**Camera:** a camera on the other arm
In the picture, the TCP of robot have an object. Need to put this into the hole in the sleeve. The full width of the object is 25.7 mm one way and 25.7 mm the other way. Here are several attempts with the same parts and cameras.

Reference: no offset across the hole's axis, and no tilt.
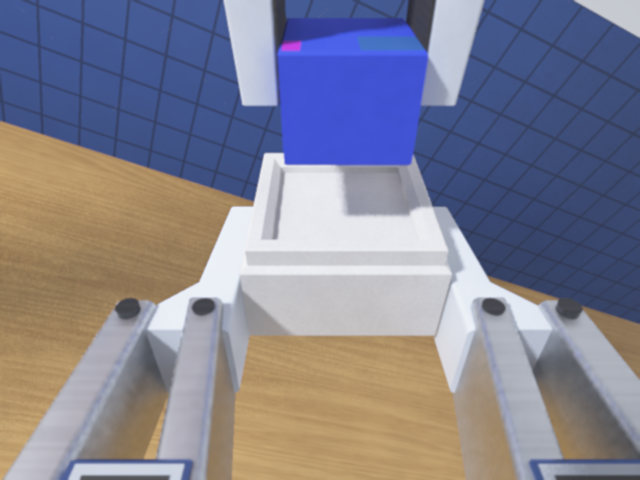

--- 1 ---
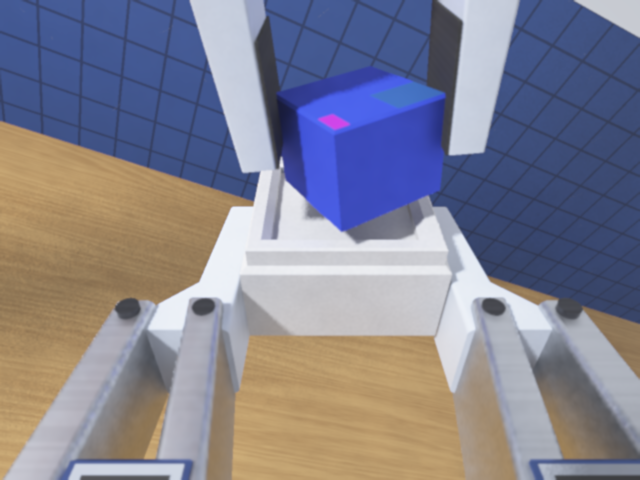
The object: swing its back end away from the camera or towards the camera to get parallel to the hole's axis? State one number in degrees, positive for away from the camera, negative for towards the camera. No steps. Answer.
0
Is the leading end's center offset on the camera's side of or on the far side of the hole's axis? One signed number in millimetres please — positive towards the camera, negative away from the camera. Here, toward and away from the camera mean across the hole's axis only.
4.2
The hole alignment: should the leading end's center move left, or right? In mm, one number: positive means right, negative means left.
-3.9
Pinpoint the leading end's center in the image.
(359, 187)
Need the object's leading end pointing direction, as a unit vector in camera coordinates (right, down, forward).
[0.09, 0.77, 0.63]
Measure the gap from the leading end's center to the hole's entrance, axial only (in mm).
4.6 mm

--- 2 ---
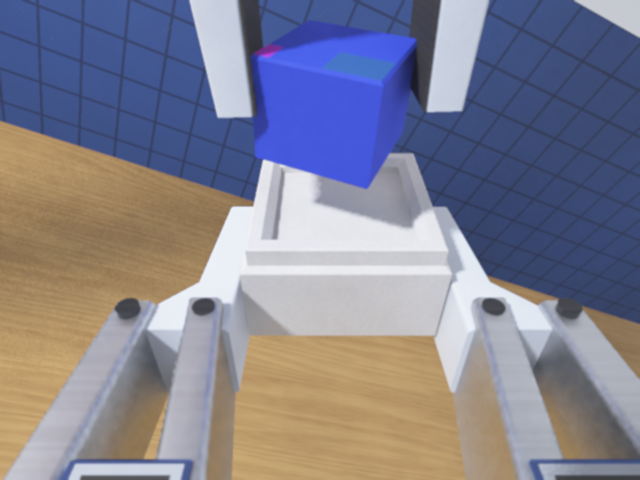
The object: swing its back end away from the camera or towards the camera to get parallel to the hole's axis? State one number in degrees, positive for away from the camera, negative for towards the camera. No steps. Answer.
3
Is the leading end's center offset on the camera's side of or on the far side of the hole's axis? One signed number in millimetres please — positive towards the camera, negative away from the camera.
-0.2
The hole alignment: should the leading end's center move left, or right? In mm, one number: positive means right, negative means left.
2.6
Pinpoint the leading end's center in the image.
(332, 146)
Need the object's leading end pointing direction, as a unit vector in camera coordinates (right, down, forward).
[-0.04, 0.73, 0.69]
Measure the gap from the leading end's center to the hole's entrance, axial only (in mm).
12.5 mm

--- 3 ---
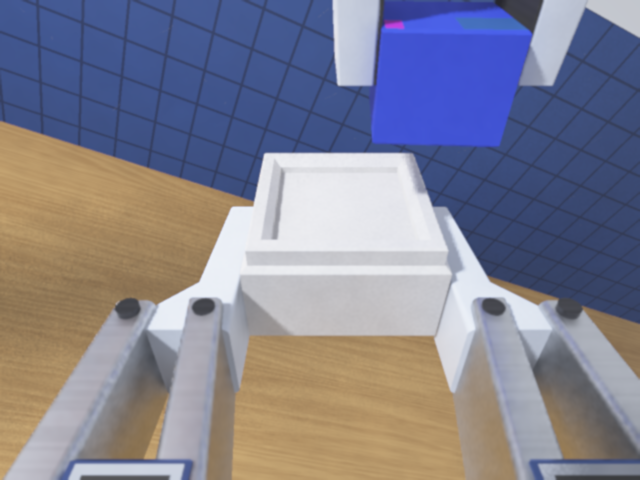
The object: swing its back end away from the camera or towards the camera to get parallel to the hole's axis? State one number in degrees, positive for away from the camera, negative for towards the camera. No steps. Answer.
0
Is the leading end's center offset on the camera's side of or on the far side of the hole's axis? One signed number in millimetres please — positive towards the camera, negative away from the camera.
-7.1
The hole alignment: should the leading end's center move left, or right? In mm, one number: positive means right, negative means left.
-18.0
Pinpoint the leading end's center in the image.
(426, 121)
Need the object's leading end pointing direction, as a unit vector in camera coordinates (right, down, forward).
[0.00, 0.77, 0.64]
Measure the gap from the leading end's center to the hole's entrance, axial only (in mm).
17.1 mm

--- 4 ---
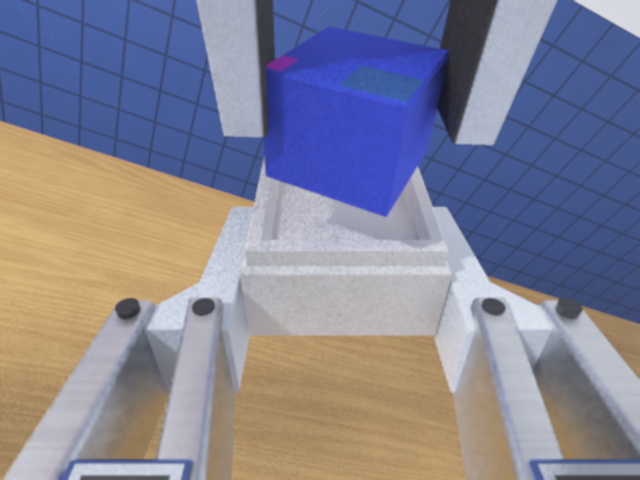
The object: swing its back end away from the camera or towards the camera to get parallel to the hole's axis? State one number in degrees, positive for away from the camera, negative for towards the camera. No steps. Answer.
4
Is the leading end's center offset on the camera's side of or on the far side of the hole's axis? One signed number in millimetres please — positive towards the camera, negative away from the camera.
9.5
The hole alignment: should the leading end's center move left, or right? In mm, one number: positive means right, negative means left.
-1.5
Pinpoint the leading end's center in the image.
(350, 165)
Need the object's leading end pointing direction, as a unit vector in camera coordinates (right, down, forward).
[-0.04, 0.72, 0.70]
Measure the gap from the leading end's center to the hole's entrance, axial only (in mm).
13.2 mm

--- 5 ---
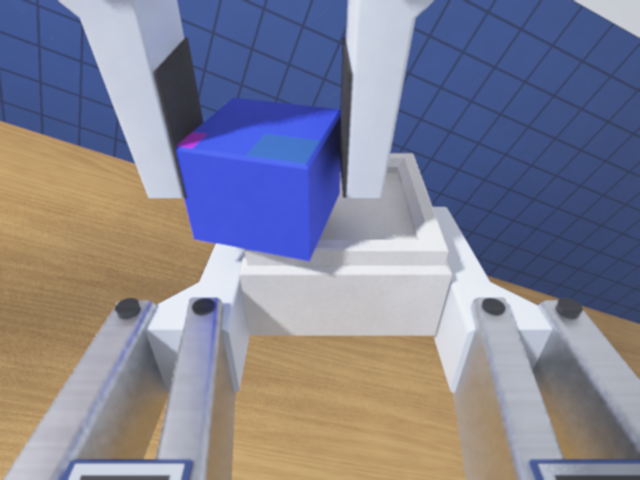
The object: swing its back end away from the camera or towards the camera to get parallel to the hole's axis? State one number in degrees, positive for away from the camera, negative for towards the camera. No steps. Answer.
0
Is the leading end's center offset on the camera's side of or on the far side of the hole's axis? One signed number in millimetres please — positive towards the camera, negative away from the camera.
9.6
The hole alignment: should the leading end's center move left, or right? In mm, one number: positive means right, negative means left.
16.8
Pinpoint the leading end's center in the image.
(272, 217)
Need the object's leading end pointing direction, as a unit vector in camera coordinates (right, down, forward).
[0.00, 0.77, 0.64]
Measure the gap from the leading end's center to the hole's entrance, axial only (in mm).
0.1 mm

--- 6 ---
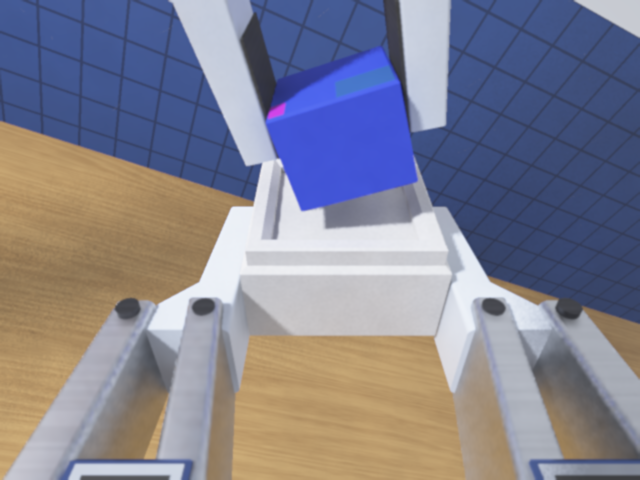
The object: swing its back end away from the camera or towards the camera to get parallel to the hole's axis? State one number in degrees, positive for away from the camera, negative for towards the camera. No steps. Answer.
0
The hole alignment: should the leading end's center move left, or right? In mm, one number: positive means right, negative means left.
-2.8
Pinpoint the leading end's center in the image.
(354, 170)
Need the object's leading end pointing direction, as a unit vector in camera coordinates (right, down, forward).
[0.30, 0.75, 0.59]
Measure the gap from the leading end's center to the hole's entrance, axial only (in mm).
6.7 mm

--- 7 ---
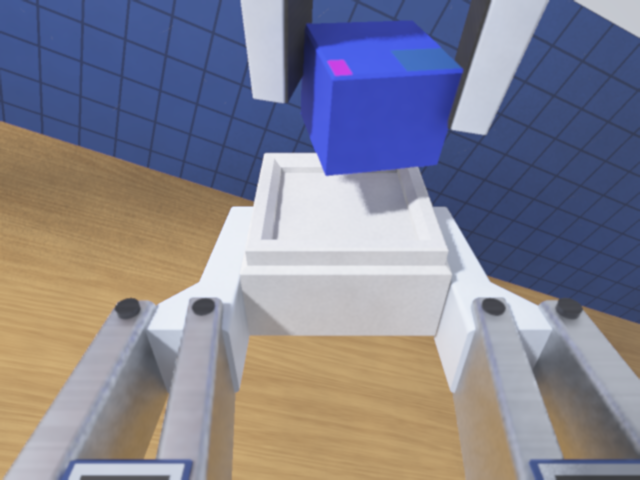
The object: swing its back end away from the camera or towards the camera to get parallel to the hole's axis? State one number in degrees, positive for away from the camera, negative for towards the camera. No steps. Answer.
7
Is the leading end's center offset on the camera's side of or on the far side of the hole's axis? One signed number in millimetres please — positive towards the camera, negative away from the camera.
-4.9
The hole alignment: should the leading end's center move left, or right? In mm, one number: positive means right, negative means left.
-4.6
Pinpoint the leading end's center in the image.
(364, 139)
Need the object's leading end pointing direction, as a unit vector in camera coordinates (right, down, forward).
[-0.05, 0.69, 0.73]
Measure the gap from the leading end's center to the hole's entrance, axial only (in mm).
12.2 mm
